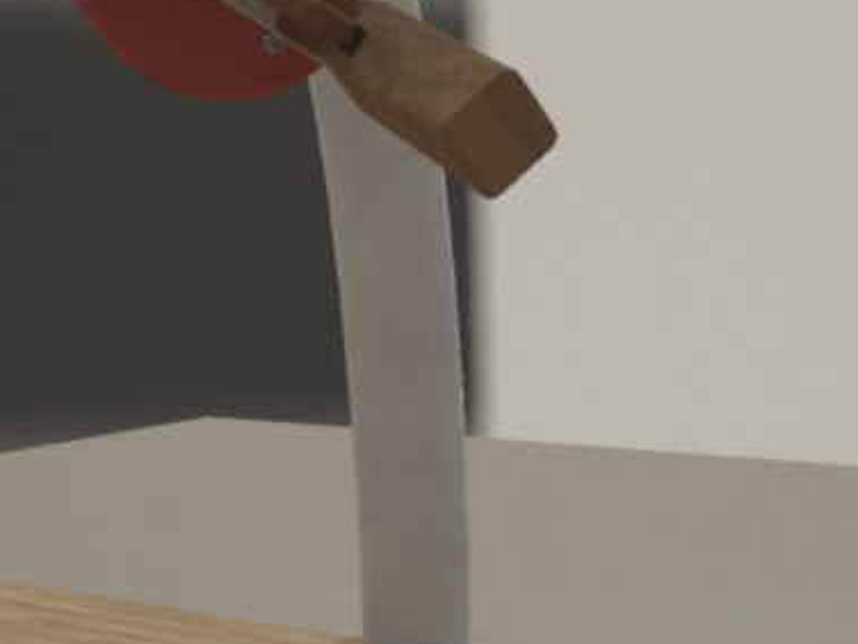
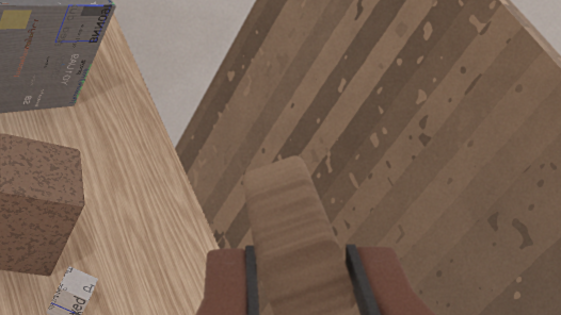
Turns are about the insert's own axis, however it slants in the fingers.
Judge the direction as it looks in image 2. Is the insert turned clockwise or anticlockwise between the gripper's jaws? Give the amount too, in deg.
19° anticlockwise
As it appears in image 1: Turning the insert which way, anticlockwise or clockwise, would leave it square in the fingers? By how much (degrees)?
19° anticlockwise
